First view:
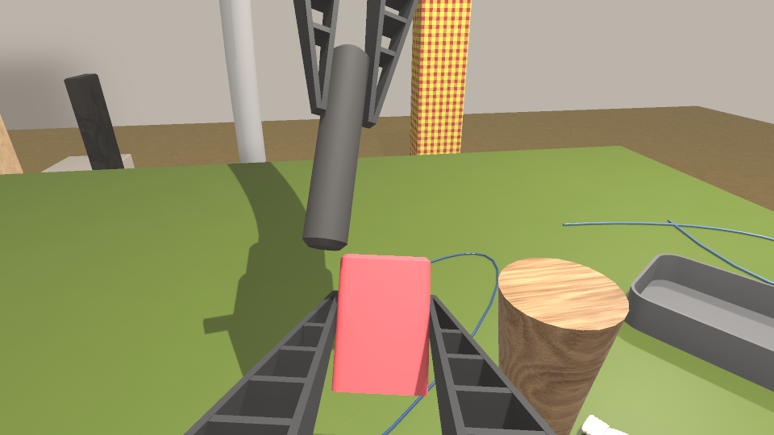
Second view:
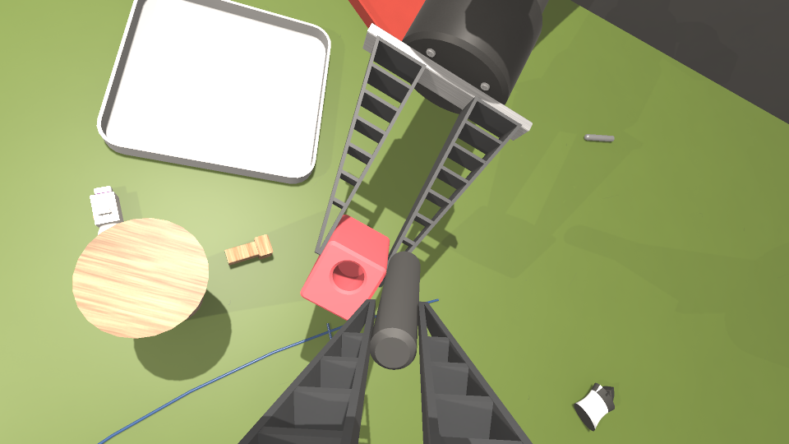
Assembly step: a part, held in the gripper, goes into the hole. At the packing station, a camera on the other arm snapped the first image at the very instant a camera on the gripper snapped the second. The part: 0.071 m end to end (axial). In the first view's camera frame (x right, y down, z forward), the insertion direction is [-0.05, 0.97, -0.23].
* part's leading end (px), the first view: [324, 247]
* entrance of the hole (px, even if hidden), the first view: [383, 259]
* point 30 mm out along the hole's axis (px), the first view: [387, 181]
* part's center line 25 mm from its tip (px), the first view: [333, 174]
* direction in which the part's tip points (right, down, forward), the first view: [-0.10, 0.97, -0.23]
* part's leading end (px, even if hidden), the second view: [404, 264]
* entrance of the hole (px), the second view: [348, 277]
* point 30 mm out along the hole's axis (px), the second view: [338, 309]
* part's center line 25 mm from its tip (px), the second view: [401, 287]
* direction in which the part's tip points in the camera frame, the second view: [0.09, -0.27, 0.96]
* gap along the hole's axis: 0 mm
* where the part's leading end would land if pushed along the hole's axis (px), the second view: [404, 264]
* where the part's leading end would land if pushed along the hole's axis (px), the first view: [324, 249]
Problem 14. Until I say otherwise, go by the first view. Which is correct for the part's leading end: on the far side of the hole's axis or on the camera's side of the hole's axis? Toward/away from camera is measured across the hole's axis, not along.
camera's side
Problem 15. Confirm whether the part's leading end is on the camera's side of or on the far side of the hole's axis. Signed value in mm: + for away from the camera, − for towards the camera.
-18
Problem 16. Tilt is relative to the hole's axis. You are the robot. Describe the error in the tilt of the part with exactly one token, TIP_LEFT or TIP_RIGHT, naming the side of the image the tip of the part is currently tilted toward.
TIP_LEFT
